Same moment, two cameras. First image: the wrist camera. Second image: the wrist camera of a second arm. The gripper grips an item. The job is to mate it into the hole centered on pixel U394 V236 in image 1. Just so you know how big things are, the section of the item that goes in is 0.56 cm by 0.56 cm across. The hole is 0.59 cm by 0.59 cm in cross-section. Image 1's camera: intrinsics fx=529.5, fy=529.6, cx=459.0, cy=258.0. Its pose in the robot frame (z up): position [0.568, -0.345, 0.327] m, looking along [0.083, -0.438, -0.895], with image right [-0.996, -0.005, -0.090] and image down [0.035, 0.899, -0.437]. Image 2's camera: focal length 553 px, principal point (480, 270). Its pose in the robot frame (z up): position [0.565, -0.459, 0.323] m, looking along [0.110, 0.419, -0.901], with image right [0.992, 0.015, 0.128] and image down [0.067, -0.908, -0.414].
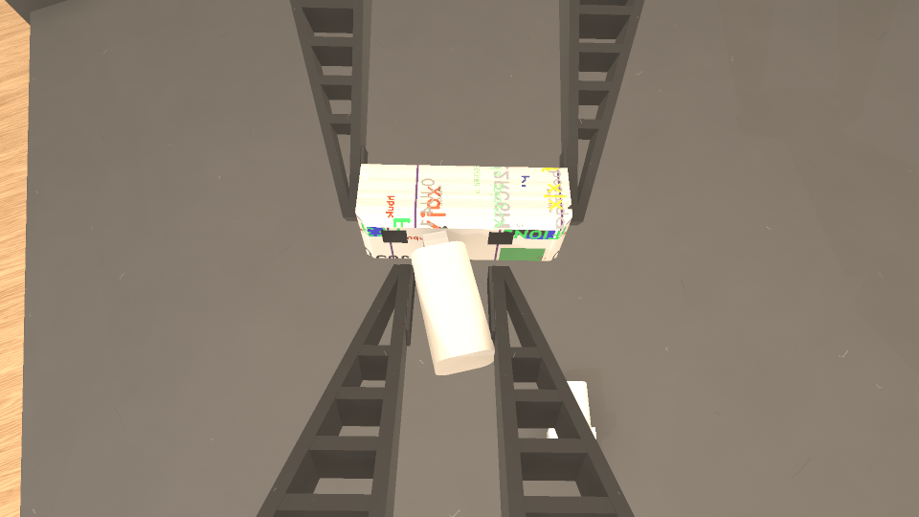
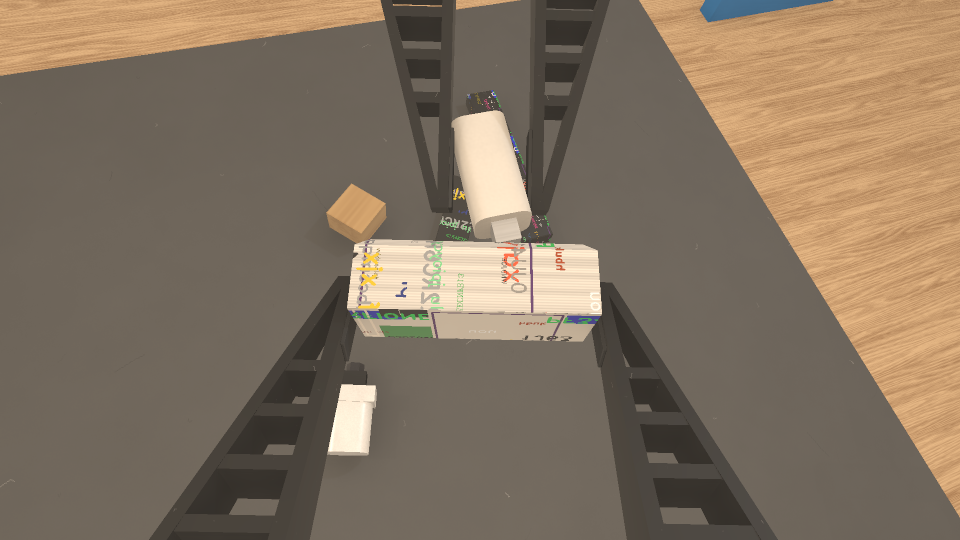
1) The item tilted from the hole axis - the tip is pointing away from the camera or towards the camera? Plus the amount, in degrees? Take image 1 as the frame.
Away, 2.7°

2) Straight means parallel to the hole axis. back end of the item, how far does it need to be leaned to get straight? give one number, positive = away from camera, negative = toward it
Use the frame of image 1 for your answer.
+2.7°

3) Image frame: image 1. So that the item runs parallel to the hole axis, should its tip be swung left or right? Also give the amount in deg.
Right, 13.5°

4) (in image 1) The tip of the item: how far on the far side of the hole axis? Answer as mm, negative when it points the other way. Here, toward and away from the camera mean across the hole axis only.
-2

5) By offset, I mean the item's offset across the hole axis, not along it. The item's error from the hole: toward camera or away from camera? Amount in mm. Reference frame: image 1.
Toward camera, 2 mm.

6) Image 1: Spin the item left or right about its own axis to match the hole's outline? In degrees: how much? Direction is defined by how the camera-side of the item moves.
0.0°

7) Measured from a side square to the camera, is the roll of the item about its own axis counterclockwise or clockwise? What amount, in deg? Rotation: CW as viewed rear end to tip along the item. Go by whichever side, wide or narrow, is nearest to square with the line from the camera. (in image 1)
Clockwise, 6.0°

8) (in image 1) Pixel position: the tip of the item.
(434, 238)

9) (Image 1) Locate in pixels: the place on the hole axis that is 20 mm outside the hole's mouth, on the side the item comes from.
(388, 315)

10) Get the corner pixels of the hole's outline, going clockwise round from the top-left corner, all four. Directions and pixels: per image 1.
(380, 229), (406, 230), (407, 243), (383, 242)

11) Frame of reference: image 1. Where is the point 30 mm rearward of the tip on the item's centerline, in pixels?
(463, 357)

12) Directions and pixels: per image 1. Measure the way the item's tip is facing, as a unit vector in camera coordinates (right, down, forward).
[-0.23, -0.85, 0.48]

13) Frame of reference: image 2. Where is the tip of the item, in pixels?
(508, 245)

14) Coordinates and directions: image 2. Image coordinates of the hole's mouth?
(551, 252)

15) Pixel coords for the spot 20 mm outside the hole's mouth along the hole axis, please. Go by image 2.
(548, 173)

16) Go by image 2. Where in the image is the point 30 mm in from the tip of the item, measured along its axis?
(478, 131)

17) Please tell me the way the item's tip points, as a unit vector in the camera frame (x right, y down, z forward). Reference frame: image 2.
[0.22, 0.91, -0.35]

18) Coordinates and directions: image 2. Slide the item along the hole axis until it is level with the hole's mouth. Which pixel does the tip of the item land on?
(508, 249)

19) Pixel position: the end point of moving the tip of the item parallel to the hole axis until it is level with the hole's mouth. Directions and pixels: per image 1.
(434, 235)
